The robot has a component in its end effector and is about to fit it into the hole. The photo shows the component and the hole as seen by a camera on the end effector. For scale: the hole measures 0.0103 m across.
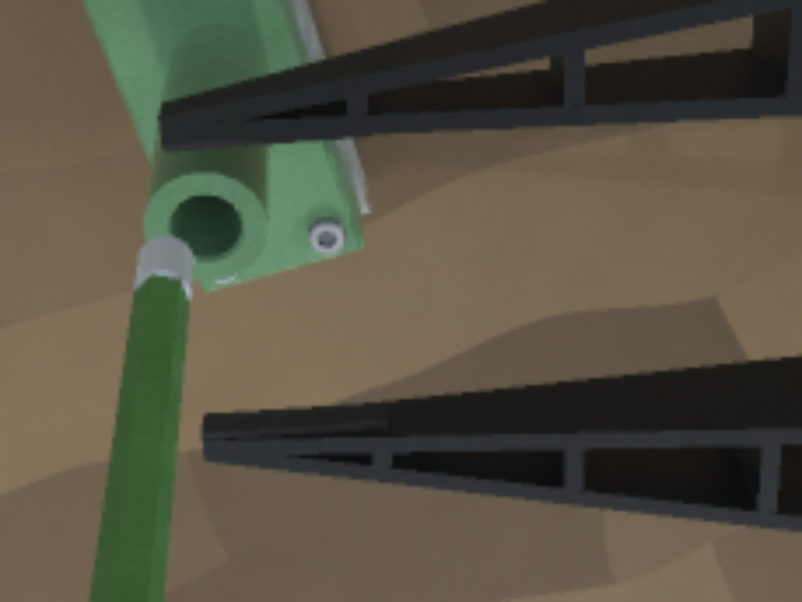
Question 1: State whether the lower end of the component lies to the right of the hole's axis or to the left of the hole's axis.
Left
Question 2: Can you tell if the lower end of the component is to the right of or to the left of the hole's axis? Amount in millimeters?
5.0 mm left
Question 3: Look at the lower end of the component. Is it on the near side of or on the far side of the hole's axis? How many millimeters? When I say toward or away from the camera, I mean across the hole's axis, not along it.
0.8 mm to the far side
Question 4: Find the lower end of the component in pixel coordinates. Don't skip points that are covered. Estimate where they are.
(166, 255)
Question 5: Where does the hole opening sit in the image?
(205, 228)
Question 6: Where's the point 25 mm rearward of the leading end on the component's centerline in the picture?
(155, 356)
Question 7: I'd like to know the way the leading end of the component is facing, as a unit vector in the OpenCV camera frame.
[-0.01, -0.56, 0.83]
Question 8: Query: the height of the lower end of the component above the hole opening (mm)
7.5
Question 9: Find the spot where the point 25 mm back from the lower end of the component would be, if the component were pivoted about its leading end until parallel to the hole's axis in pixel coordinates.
(155, 356)
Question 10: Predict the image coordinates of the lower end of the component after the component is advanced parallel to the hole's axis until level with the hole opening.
(169, 229)
